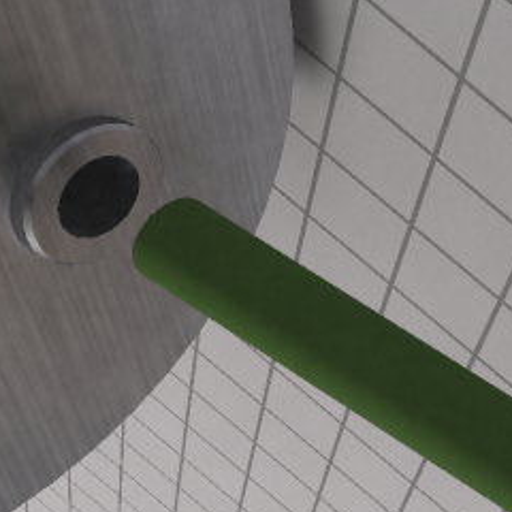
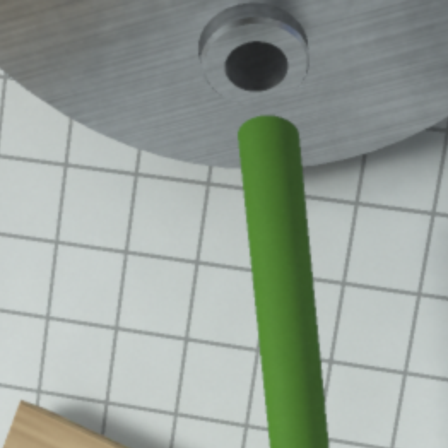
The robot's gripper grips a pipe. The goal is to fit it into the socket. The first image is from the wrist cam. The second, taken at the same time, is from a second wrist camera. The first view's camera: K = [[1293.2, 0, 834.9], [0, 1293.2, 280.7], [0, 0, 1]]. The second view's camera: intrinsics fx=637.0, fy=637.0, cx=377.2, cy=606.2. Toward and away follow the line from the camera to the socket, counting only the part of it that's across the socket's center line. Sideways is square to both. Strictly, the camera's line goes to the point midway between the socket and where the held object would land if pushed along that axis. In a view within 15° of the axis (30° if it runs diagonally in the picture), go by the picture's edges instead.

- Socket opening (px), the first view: [99, 197]
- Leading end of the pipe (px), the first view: [170, 237]
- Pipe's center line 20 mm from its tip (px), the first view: [355, 354]
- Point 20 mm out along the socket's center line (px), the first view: [275, 299]
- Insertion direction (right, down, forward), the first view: [-0.86, -0.44, 0.25]
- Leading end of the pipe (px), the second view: [268, 136]
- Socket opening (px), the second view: [256, 67]
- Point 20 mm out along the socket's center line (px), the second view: [284, 233]
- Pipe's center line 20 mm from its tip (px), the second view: [285, 301]
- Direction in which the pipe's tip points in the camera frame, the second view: [-0.09, -0.99, -0.08]
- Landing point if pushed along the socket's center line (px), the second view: [257, 67]
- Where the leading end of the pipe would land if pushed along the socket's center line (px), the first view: [100, 196]

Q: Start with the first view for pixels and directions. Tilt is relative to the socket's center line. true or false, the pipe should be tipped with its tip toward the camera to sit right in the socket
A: false

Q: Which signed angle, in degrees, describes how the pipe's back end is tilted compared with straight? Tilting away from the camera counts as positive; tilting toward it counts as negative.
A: +3.6°

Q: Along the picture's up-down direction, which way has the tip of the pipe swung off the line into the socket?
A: Upward

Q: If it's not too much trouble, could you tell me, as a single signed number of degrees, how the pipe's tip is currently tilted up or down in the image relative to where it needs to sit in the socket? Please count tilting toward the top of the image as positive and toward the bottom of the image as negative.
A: +2.1°
